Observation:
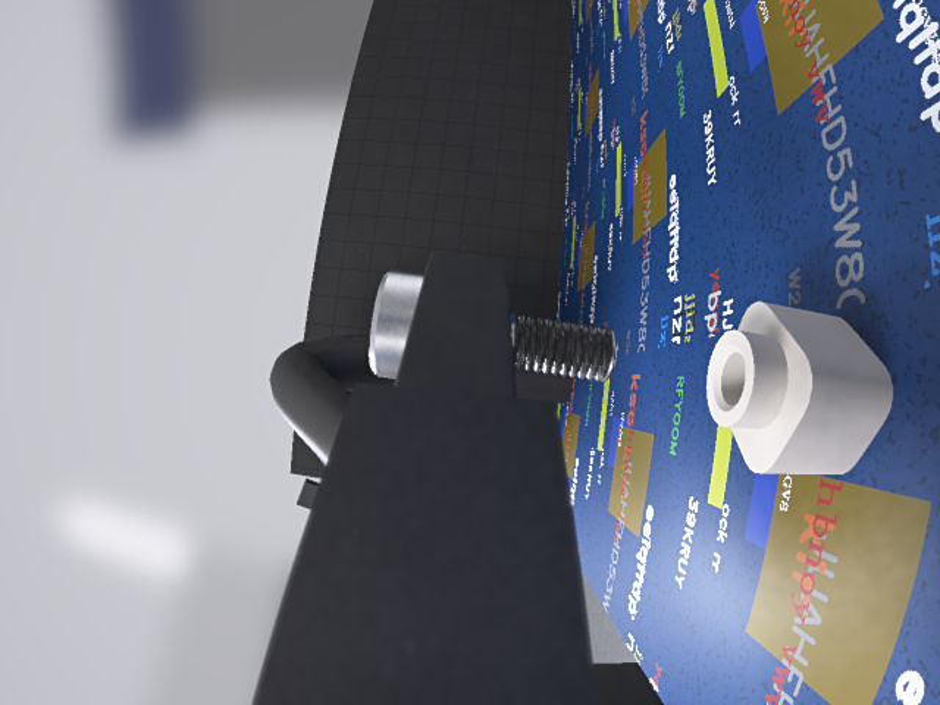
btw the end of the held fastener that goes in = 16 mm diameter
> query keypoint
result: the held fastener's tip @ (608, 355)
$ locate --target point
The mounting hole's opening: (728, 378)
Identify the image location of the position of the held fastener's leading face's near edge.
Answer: (616, 355)
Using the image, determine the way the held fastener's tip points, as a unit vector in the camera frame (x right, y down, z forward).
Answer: [0.99, 0.14, 0.01]
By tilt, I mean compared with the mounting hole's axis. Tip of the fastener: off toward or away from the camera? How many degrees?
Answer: Away, 2°
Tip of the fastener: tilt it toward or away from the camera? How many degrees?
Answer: Toward, 2°
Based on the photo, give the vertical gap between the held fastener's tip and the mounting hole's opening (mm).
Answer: 43
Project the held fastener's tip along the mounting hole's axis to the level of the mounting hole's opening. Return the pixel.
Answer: (735, 370)
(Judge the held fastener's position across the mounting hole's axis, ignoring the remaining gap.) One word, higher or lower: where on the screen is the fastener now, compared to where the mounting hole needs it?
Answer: higher
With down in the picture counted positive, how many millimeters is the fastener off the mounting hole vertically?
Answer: -3 mm
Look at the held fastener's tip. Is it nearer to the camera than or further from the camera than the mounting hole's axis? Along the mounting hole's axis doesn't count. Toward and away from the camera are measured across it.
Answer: nearer
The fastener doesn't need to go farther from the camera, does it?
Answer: Yes, it does.
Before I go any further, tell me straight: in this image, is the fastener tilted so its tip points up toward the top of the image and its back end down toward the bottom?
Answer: No
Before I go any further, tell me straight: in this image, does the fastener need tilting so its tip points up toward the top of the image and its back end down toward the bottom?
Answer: Yes
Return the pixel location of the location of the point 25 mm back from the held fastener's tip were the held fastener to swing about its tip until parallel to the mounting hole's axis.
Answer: (523, 345)
